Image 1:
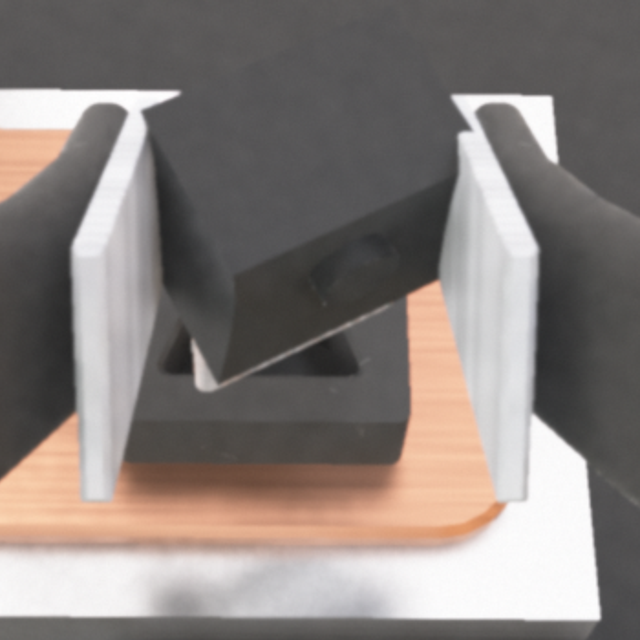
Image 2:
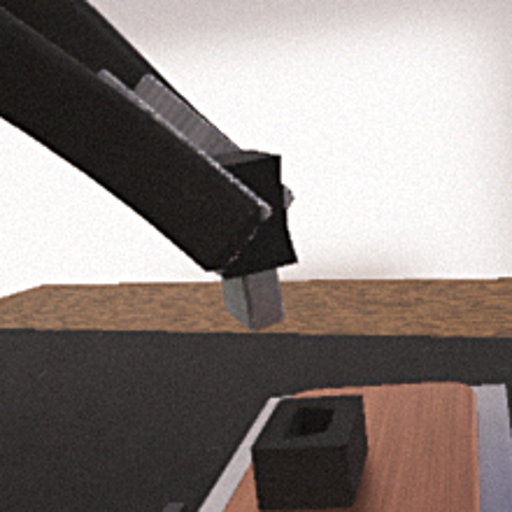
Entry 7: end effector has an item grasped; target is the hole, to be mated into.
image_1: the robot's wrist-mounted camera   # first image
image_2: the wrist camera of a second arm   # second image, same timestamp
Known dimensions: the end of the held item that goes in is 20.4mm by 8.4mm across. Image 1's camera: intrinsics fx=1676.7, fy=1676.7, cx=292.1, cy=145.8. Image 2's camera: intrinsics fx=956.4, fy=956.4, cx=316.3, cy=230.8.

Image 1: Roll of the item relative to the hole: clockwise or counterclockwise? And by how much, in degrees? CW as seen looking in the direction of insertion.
29° counterclockwise
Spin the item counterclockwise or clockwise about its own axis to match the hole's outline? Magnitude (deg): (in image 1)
29° clockwise
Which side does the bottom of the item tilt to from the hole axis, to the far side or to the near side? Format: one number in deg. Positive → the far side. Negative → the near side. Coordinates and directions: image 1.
2
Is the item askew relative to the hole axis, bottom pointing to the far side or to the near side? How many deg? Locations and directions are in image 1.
2° to the far side
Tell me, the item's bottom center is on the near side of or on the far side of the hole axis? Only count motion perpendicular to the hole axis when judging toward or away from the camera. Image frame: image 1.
Near side
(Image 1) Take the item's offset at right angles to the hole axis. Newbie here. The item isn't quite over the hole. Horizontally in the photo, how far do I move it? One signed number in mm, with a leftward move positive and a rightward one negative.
+1.7 mm
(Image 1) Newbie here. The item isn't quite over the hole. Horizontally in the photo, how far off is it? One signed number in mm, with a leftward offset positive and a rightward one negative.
-1.7 mm
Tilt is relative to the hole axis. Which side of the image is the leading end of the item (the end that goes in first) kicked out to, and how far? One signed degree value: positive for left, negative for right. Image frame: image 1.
4°
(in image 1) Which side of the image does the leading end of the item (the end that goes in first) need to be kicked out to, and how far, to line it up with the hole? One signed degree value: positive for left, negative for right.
-4°
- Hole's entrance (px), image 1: (261, 335)
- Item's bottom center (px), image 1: (279, 312)
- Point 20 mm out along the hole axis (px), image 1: (263, 248)
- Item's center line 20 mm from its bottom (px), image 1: (299, 214)
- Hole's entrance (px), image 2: (310, 420)
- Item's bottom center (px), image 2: (257, 317)
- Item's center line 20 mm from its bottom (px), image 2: (241, 223)
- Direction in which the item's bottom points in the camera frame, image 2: [0.15, 0.97, 0.20]
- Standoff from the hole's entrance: 23.2 mm
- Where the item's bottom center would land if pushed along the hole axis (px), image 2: (270, 424)
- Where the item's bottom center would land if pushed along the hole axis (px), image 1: (276, 407)
